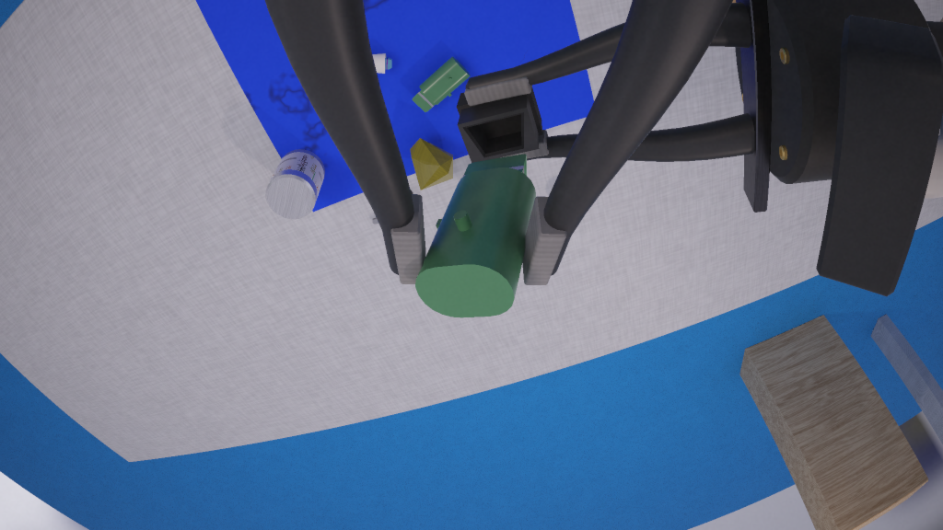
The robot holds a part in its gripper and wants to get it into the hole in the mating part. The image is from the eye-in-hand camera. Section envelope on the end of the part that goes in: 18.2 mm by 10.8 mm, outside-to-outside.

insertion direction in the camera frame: [0.09, -0.67, 0.73]
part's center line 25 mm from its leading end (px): (486, 222)
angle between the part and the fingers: 76°
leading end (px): (503, 171)
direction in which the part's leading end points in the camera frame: [0.23, -0.69, 0.69]
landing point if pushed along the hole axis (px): (505, 138)

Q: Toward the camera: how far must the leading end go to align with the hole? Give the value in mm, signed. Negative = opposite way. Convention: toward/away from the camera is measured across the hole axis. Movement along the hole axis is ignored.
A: 0.6
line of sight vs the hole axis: 27°
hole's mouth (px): (498, 136)
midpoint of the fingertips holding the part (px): (474, 266)
